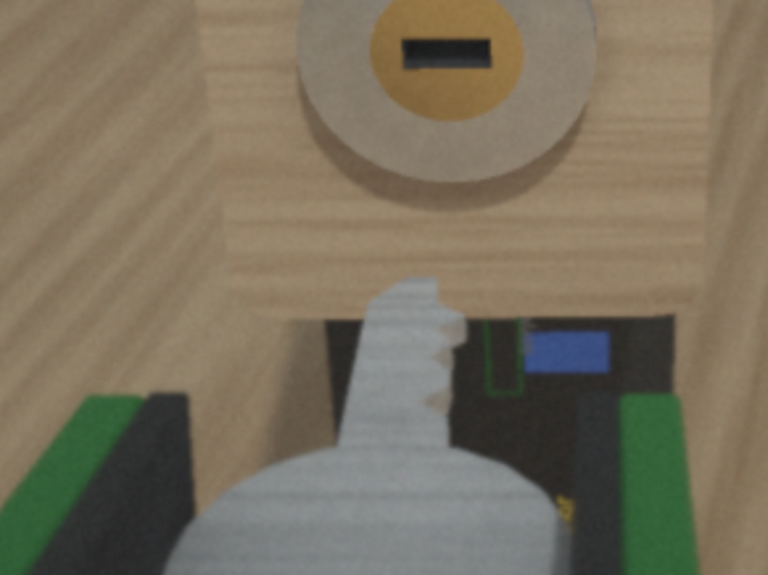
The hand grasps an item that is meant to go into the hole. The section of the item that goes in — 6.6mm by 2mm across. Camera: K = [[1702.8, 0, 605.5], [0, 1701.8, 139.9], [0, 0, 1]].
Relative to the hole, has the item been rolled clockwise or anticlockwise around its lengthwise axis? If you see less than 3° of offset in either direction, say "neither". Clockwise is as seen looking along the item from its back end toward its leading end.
neither

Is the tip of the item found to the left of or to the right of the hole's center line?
Right

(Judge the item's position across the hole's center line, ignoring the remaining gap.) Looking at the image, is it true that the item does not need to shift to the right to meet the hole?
Yes

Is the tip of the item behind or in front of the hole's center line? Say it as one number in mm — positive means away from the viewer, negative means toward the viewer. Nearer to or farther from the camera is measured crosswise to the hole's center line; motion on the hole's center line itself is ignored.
+4

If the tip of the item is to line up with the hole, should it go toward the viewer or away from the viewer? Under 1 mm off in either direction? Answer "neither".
Toward
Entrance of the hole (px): [446, 53]
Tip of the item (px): [423, 289]
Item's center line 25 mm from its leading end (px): [380, 545]
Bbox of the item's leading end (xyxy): [407, 276, 438, 302]
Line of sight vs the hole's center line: 26°
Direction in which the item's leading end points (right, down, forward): [0.00, -0.49, 0.87]
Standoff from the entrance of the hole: 29 mm
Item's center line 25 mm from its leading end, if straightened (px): [387, 545]
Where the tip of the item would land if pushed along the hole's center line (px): [450, 93]
